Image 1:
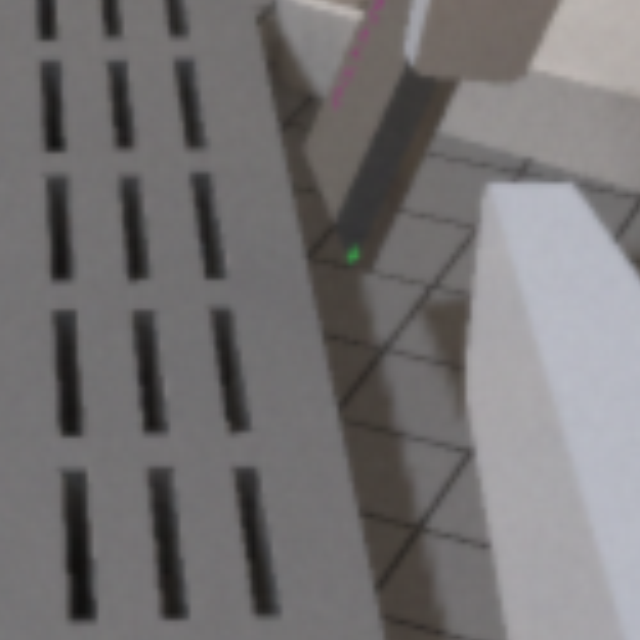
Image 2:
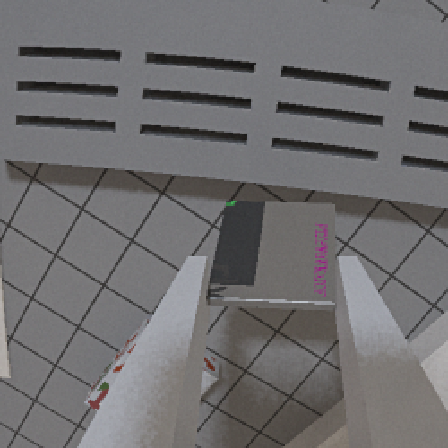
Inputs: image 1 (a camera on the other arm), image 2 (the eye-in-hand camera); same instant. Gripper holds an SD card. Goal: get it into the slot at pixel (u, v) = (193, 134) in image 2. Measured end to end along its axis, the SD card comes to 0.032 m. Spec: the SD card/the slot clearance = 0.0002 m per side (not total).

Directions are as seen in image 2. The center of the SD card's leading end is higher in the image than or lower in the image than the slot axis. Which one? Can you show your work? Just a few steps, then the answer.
Leading end at (280, 205), slot at (193, 134)
Gap along the axis ≈ 6.2 mm
Pushed straight in, it lands at (279, 197)
Its miss has a component of 64.6 px down in the image
Scale that way ≈ 4.26 px/mm
Offset = 64.6 / 4.26 = 15.2 mm
Answer: Lower

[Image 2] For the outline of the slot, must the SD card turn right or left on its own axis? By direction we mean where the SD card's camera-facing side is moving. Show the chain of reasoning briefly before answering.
Across its leading end, its midline runs from (226, 203) to (334, 207)
Matched to the slot, that would run from (226, 198) to (333, 212)
So it's rolled about 7° left
Answer: Right

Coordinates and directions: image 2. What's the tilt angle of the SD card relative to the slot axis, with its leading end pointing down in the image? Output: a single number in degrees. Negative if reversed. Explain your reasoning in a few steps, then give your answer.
Leading end at (280, 205)
30 mm back along its center line: (271, 297)
If it were straight, that would be at (284, 253)
The difference has a component of 47.9 px down in the image
At about 5.07 px/mm, that's 47.9 / 5.07 = 9.4 mm
Its rear end leans asin(9.4 / 30) = 18° that way, so its leading end points up in the image
Answer: -18
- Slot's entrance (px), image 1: (230, 366)
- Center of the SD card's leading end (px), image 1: (335, 210)
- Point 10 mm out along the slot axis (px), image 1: (233, 281)
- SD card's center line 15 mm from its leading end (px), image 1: (388, 91)
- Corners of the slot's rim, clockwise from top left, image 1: (210, 305), (233, 305), (253, 431), (228, 431)
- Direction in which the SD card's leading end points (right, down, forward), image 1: [-0.32, 0.79, 0.53]
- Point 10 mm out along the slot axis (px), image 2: (187, 142)
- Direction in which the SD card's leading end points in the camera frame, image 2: [0.07, -0.68, 0.73]
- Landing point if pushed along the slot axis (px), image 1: (332, 260)

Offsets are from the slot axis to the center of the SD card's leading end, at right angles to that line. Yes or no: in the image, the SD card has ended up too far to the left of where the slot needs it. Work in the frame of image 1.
No
